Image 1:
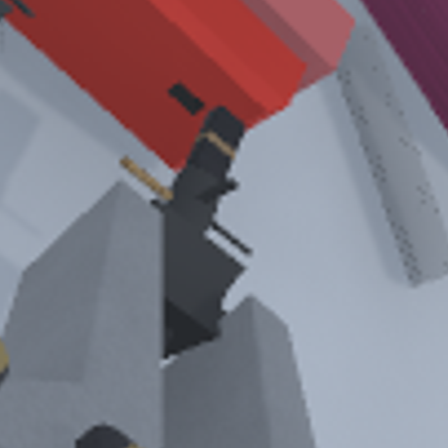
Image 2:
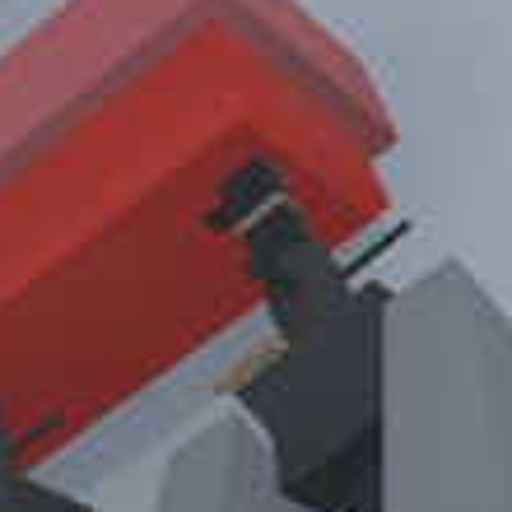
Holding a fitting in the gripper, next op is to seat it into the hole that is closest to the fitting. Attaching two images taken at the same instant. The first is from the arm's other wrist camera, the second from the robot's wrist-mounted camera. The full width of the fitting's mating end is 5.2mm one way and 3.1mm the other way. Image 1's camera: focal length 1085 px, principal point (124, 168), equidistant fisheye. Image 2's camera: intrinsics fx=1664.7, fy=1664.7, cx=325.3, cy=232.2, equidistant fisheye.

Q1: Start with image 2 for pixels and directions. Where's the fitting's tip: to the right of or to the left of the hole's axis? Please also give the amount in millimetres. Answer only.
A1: right, 2.2 mm
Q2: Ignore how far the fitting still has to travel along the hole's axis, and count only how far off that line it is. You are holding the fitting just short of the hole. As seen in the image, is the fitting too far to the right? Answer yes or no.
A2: Yes
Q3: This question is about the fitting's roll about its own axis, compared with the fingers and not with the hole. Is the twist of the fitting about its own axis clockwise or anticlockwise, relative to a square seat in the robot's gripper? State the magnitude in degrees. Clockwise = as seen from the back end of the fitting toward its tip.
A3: Can't tell exactly from this view: somewhere between 23° clockwise and 8° anticlockwise. I'd look again from closer, or from another side.
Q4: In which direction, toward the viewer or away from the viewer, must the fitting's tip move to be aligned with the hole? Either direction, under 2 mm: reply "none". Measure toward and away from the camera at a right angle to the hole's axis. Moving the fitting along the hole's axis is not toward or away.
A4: away
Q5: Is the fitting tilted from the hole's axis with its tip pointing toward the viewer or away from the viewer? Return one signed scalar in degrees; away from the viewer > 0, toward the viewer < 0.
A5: 0
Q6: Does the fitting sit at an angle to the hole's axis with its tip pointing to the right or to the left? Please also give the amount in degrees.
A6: left, 4°
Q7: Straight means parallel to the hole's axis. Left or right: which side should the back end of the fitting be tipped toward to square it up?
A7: Left
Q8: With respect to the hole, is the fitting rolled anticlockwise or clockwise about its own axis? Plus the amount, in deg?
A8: Can't tell exactly from this view: somewhere between 12° clockwise and 19° anticlockwise. I'd look again from closer, or from another side.
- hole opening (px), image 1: (186, 98)
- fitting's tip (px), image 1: (227, 118)
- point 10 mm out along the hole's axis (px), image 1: (160, 145)
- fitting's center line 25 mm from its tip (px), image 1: (168, 260)
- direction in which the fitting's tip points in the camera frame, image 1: [0.35, -0.73, 0.59]
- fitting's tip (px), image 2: (245, 177)
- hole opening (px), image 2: (232, 210)
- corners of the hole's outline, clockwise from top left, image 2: (199, 219), (243, 186), (264, 201), (220, 234)
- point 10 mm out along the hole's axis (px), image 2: (261, 288)
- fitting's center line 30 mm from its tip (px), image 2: (375, 426)
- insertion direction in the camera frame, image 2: [-0.30, -0.71, 0.63]
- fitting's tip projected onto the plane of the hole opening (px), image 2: (236, 156)
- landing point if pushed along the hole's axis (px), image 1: (234, 105)
